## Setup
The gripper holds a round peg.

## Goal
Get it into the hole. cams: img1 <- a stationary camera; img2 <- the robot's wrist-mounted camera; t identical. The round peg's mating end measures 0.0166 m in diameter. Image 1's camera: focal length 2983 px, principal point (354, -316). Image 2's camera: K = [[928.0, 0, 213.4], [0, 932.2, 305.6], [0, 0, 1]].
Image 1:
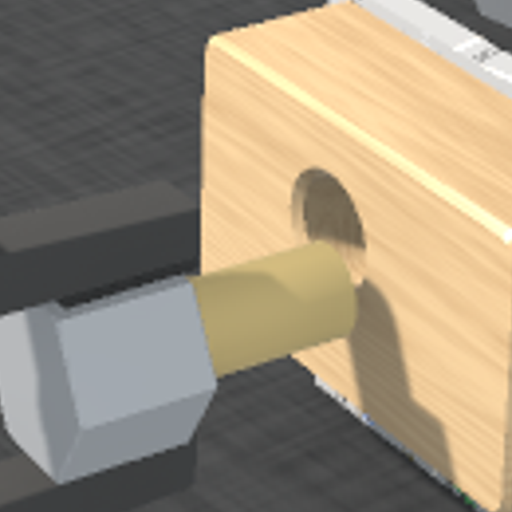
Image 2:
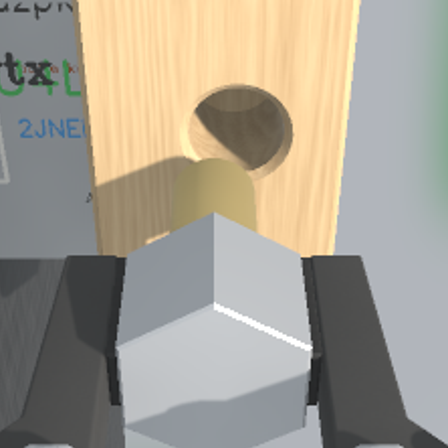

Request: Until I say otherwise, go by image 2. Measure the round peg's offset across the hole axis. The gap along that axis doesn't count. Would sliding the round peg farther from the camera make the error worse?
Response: Yes

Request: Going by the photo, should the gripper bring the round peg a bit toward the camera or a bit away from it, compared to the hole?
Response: A bit toward the camera, 9.6 mm.

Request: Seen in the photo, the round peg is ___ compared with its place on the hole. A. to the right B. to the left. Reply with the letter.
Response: B

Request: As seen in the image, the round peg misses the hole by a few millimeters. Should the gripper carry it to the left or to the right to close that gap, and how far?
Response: To the right, 4.7 mm

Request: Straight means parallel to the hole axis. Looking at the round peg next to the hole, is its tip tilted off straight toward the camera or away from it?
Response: Its tip is tilted off away from the camera.
